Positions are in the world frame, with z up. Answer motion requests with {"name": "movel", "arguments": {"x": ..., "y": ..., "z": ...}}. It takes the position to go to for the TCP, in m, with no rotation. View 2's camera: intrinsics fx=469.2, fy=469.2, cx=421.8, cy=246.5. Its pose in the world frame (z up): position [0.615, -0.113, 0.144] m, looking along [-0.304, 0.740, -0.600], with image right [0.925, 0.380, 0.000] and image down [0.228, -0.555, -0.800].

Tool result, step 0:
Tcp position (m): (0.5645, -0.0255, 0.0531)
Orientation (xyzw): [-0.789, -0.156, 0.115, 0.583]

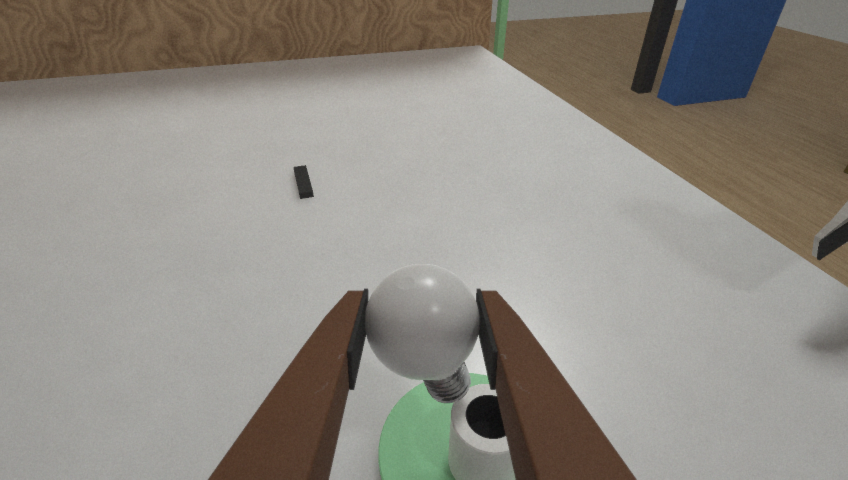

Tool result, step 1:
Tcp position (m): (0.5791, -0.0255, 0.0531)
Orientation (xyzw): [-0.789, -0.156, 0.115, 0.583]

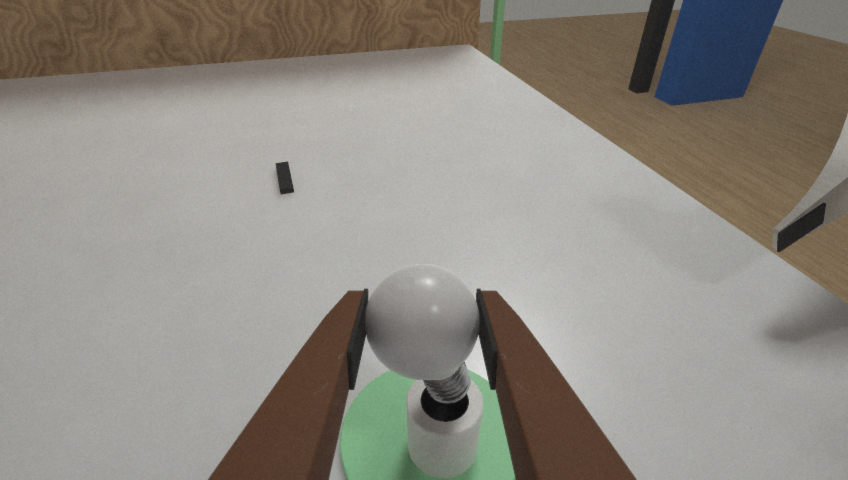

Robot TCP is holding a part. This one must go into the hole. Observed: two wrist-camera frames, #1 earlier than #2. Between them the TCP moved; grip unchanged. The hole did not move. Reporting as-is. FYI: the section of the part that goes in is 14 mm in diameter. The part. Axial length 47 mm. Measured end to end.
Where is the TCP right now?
(0.5791, -0.0255, 0.0531)
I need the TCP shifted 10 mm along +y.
{"name": "movel", "arguments": {"x": 0.5791, "y": -0.0155, "z": 0.0531}}
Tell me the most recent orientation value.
[-0.789, -0.156, 0.115, 0.583]
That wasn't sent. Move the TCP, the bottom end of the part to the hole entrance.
{"name": "movel", "arguments": {"x": 0.5789, "y": -0.0286, "z": 0.0488}}
